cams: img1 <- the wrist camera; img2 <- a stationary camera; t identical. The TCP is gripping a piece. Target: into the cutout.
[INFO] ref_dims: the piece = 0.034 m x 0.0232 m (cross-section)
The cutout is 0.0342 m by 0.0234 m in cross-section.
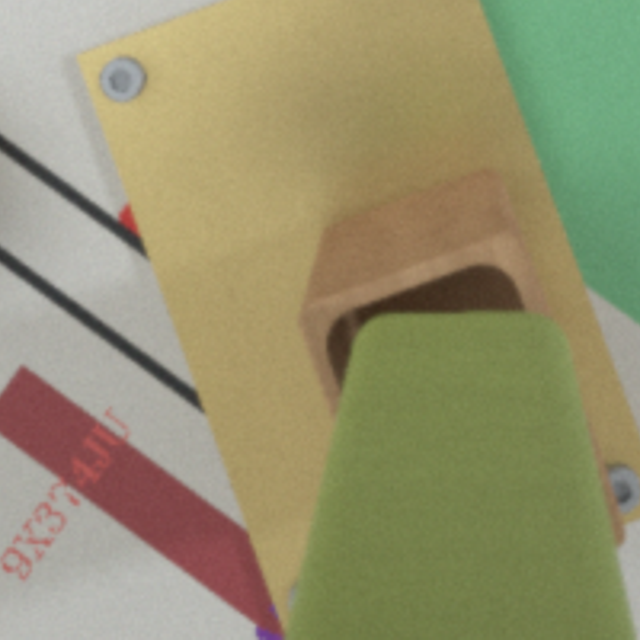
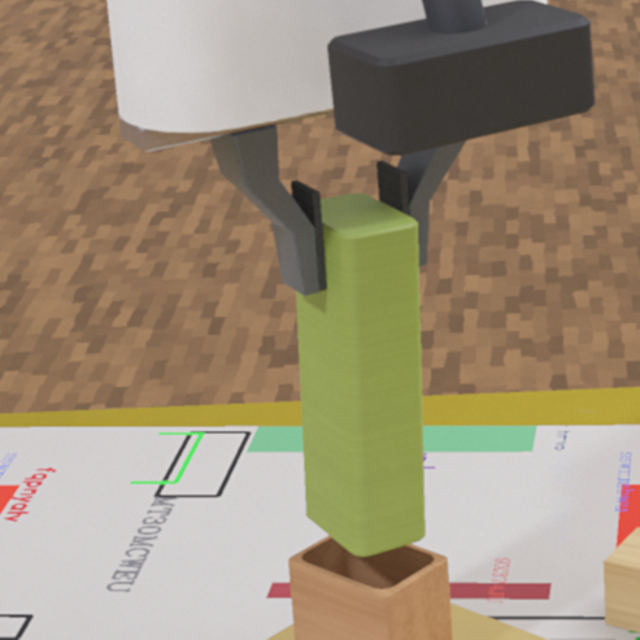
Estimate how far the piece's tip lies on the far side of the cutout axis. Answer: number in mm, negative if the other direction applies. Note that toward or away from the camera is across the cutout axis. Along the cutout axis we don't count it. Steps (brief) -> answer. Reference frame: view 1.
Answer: View 1: tip at (464, 470), cutout at (461, 428)
View 2: tip at (365, 526), cutout at (367, 558)
Let g be the gap along the axis, d the offset away from view 1's camera, and s the offset to the right in view 1
s ≈ 0.0 mm
In view 1 it looks 4.1 mm out along the axis: 0.41 g + 0.91 d = 4.1
In view 2 it looks 8.7 mm out along the axis: 0.88 g + 0.41 d - 0.23 s = 8.7
Solving: g = 9.9 mm, d = 0.1 mm
So: 0.1
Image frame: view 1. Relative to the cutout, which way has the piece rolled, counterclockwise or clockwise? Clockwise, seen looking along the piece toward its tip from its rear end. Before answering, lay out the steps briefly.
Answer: Across its tip, its midline runs from (364, 470) to (565, 469)
Matched to the cutout, that would run from (370, 502) to (559, 437)
So it's rolled about 19° clockwise
So: clockwise
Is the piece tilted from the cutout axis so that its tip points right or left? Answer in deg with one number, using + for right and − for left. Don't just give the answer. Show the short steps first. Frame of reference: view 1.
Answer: Tip at (464, 470)
20 mm back along its center line: (465, 578)
If it were straight, that would be at (473, 577)
The difference has a component of 8.2 px left
At about 11.08 px/mm, that's 8.2 / 11.08 = 0.7 mm
Its rear end leans asin(0.7 / 20) = 2° that way, so its tip points right
So: 2
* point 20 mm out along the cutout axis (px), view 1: (468, 520)
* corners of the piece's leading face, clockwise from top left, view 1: (359, 318), (560, 316), (571, 623), (369, 623)
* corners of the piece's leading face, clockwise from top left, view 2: (304, 515), (371, 496), (427, 538), (359, 559)
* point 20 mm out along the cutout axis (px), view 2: (363, 494)
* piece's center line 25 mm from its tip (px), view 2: (362, 444)
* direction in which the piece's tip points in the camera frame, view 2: [0.01, 0.96, 0.29]
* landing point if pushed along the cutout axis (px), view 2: (367, 557)
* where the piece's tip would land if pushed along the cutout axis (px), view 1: (461, 429)
